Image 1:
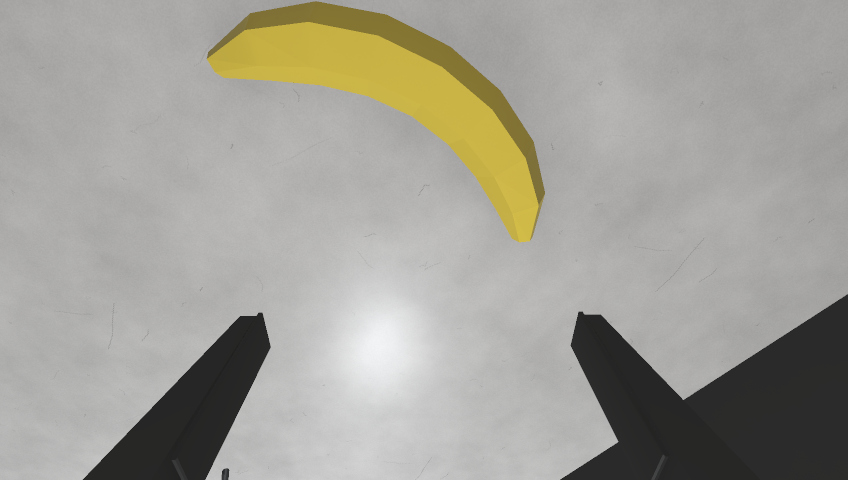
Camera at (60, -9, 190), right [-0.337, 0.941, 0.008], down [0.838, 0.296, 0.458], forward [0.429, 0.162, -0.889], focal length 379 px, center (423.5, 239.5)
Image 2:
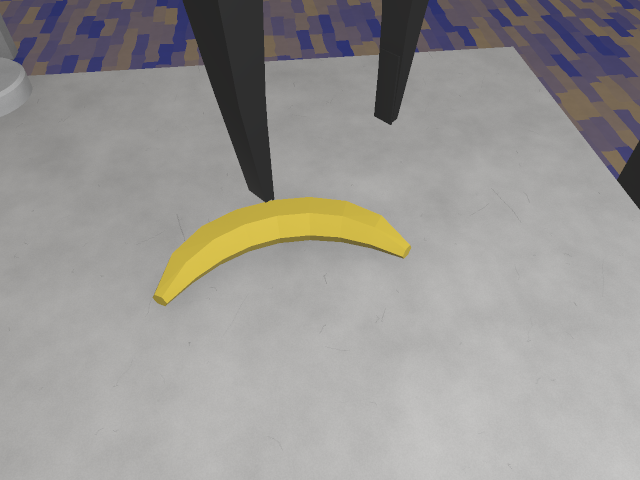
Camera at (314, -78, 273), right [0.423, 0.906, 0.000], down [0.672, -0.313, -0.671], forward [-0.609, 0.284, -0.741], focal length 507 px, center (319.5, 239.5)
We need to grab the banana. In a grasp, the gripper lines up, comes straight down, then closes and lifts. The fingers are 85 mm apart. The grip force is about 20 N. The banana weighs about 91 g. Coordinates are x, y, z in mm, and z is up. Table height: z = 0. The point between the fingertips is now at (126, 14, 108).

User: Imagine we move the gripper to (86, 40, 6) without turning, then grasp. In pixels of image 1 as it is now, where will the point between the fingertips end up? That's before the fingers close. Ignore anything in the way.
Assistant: (498, 140)

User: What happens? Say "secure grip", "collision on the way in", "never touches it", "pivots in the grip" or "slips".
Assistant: secure grip

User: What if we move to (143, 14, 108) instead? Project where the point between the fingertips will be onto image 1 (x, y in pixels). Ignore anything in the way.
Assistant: (402, 370)

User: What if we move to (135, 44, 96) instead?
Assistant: (496, 350)
